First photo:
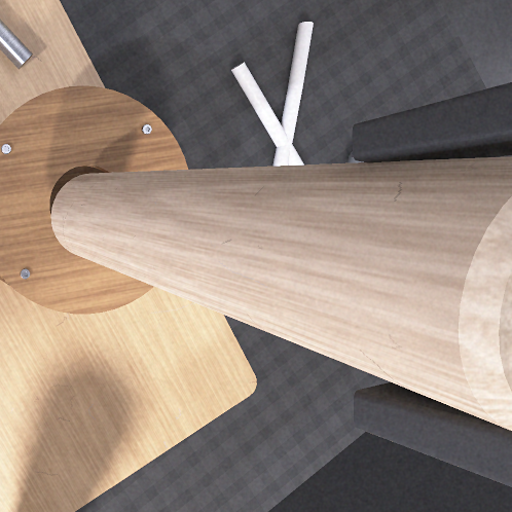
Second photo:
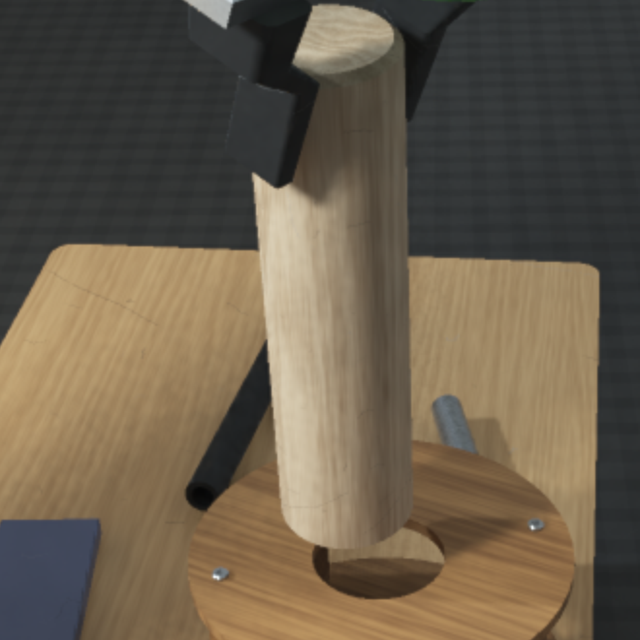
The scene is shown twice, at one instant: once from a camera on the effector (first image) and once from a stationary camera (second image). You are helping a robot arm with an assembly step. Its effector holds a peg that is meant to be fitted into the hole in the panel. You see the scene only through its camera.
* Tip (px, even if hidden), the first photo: (88, 215)
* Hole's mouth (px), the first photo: (87, 204)
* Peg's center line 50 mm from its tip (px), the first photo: (166, 228)
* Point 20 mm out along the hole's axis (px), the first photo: (107, 202)
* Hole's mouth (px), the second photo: (378, 555)
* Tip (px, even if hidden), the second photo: (347, 508)
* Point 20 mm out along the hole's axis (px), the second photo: (377, 491)
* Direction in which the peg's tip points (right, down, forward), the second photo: [0.05, 0.77, 0.63]
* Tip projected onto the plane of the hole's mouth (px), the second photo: (349, 557)
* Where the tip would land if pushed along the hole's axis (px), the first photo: (75, 215)
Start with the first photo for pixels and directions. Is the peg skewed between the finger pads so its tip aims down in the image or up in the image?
Up
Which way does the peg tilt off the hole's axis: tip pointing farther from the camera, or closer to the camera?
Closer
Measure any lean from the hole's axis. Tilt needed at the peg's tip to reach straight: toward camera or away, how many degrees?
Away, 3°
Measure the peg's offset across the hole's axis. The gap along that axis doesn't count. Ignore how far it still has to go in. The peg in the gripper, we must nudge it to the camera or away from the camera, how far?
Away from the camera, 5.9 mm.
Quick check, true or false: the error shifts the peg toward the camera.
True
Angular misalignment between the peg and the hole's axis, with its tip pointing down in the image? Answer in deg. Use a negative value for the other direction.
-5
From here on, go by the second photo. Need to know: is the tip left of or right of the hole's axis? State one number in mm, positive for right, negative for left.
-7.2
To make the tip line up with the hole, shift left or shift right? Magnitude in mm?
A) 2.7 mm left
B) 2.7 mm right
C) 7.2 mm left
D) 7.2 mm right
D
